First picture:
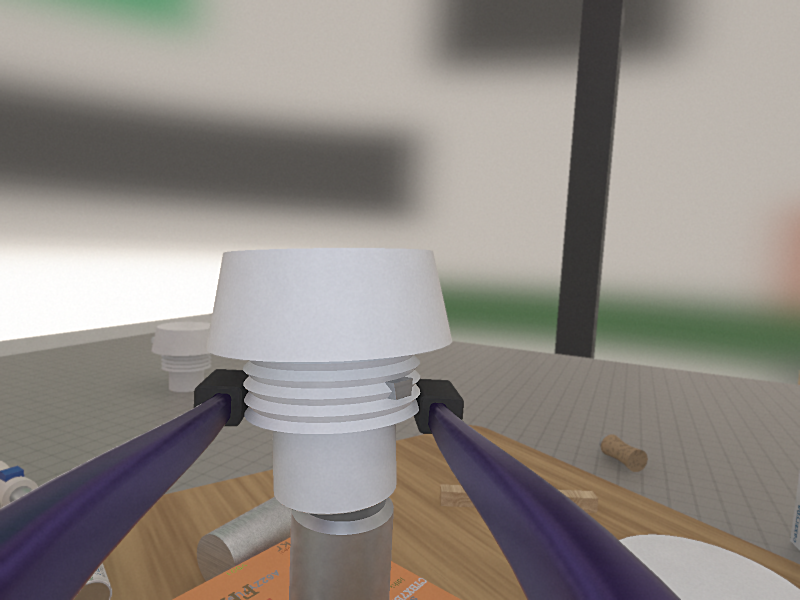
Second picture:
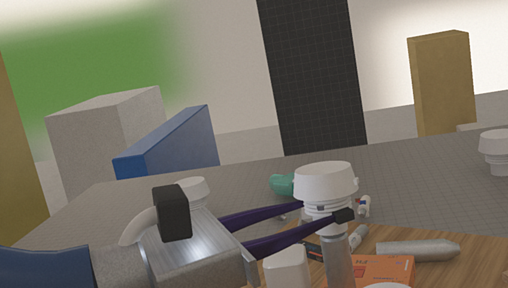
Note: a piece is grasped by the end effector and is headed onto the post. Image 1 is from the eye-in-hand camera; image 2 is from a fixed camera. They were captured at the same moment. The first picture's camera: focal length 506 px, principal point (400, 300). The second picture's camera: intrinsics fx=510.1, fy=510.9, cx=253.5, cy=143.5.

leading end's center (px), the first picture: (336, 485)
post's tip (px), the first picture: (343, 498)
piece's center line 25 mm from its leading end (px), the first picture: (333, 386)
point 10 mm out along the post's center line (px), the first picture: (344, 460)
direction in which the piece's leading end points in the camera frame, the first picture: [0.01, 1.00, 0.06]
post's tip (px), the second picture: (333, 233)
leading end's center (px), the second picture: (331, 229)
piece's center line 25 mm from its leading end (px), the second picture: (327, 203)
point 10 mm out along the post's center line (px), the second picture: (331, 223)
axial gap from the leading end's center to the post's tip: 3.5 mm
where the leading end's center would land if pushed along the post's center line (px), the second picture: (331, 233)
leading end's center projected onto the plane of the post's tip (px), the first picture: (335, 499)
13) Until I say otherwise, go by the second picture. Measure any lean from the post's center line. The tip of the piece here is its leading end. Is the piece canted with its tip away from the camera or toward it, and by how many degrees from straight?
Tip toward the camera, 4°
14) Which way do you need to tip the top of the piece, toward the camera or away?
toward
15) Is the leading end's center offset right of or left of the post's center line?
left
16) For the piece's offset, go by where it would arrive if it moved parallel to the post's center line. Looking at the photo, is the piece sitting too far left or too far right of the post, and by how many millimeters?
Too far left, 1.3 mm
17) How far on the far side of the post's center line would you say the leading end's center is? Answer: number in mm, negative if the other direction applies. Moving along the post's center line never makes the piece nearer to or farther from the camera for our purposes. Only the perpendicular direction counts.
1.5
